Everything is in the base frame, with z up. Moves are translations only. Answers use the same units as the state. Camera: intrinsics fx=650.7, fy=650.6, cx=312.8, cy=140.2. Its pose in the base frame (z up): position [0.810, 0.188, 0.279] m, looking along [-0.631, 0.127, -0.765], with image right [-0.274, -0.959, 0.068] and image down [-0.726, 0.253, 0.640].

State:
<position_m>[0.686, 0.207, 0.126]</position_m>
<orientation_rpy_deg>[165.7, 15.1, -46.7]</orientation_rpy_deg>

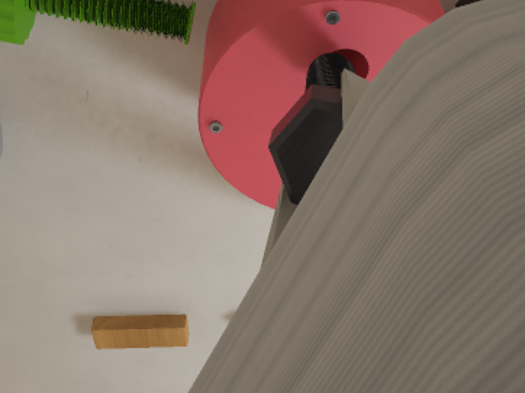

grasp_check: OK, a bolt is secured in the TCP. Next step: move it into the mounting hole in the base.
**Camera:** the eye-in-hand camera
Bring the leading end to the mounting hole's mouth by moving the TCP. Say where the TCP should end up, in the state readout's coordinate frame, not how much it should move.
[0.684, 0.202, 0.121]

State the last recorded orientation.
[165.7, 15.1, -46.7]
